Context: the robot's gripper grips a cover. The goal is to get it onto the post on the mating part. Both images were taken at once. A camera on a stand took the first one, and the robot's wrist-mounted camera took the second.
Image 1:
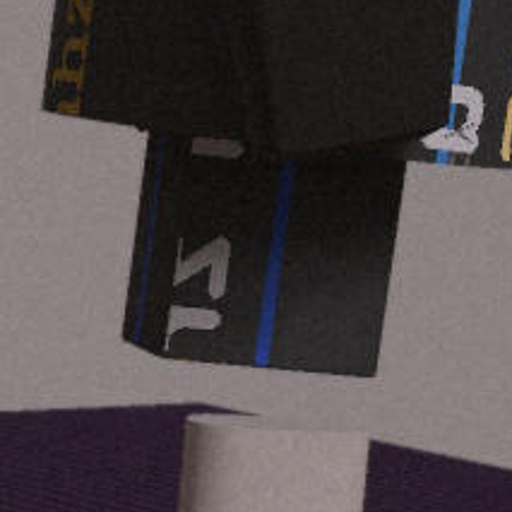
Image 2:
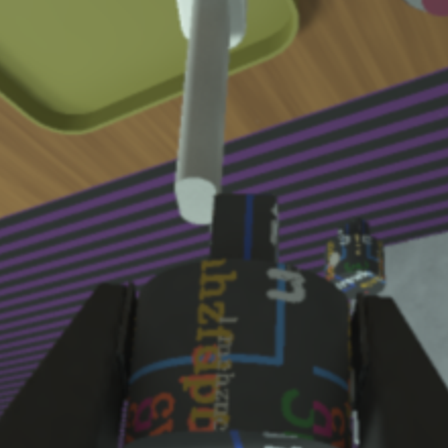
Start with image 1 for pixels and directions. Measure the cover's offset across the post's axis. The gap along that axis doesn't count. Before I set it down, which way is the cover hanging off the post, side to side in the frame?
Left
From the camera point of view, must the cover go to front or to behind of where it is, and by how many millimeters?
To front, 10 mm
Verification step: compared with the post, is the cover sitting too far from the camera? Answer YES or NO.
YES
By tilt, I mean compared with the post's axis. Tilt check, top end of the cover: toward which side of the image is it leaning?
Right
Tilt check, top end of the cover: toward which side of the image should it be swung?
Left
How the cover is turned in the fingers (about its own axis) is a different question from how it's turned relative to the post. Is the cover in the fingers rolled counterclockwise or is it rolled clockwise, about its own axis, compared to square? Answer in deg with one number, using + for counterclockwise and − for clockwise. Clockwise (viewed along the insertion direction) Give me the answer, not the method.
4.5
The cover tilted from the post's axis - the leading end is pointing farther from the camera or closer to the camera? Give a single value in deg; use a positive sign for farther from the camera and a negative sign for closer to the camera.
-0.6
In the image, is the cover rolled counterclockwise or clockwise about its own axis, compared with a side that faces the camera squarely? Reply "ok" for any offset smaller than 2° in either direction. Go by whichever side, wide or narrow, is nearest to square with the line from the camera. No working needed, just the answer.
Counterclockwise
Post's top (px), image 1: (278, 423)
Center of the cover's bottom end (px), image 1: (246, 359)
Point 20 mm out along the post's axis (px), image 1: (299, 202)
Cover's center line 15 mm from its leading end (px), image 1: (269, 200)
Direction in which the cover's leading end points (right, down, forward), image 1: [-0.12, 0.98, 0.17]
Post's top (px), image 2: (197, 202)
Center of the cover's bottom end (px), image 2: (248, 220)
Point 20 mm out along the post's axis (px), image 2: (191, 284)
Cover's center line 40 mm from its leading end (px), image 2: (239, 402)
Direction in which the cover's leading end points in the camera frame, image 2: [0.04, -0.93, 0.36]
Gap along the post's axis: 4 mm
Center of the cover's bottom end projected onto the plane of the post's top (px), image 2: (248, 203)
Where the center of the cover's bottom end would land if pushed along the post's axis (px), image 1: (242, 405)
